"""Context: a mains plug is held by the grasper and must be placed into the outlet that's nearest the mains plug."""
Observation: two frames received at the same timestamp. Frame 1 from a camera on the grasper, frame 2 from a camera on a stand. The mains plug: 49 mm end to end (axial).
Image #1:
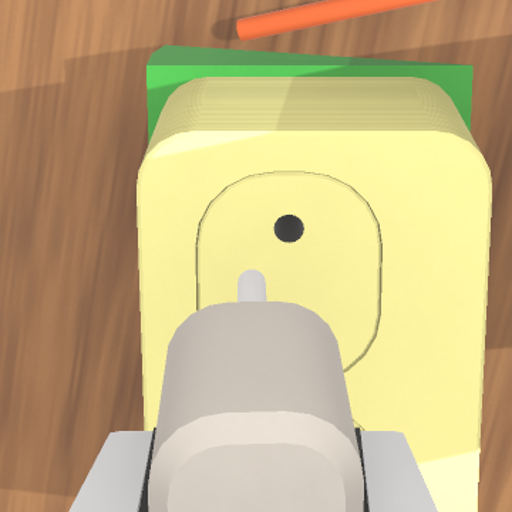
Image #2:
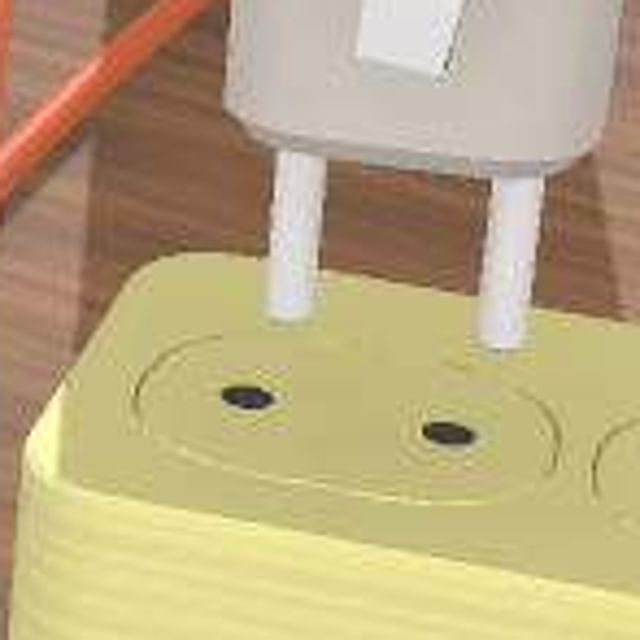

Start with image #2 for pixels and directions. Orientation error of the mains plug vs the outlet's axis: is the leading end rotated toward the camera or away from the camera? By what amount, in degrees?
3° toward
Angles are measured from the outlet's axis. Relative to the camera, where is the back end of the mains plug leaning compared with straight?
Away from the camera
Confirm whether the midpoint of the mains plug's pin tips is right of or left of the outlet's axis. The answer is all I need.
right
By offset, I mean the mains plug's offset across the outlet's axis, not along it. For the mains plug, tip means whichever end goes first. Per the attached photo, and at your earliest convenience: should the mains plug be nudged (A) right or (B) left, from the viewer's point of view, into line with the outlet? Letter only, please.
B
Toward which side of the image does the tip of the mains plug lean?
Right
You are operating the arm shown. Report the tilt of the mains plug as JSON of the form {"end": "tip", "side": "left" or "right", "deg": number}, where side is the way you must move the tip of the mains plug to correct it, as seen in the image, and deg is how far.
{"end": "tip", "side": "left", "deg": 2}
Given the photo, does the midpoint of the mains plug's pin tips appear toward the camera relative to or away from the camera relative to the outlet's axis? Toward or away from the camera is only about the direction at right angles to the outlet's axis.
toward
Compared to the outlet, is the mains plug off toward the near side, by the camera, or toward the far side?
Toward the near side, 6.3 mm.
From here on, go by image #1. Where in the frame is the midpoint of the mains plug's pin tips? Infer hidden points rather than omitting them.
(251,336)
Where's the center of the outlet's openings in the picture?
(288,280)
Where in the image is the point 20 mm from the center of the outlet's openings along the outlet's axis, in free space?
(289,344)
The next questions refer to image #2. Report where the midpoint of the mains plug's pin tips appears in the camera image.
(393,331)
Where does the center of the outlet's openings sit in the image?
(347,415)
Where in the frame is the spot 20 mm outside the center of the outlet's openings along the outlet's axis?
(375,213)
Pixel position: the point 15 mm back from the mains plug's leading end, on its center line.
(409,169)
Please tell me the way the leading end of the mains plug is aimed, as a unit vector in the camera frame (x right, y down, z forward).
[-0.06, 0.89, 0.45]
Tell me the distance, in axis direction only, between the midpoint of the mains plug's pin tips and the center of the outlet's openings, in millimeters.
11.7
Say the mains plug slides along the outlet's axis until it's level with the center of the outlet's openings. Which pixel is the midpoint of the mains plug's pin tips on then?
(376,449)
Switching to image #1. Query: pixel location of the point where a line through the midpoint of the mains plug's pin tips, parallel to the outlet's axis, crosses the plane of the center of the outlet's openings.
(254,300)
